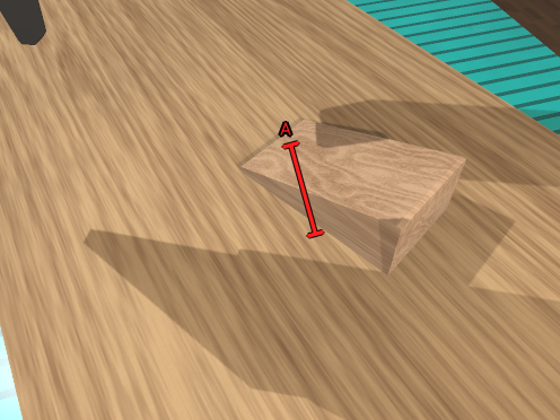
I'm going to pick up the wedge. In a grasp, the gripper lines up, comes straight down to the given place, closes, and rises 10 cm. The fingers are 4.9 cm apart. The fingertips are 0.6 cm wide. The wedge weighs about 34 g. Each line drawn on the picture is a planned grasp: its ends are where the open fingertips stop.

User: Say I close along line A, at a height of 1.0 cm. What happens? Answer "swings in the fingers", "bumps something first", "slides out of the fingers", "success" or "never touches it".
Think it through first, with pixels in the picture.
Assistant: Open fingertips: (290, 144) and (315, 234)
Way in: clear.
The fingers overlap it by 0.7 cm from their tips.
They meet a corner or a slope.
That's too steep for friction to hold.
Answer: slides out of the fingers
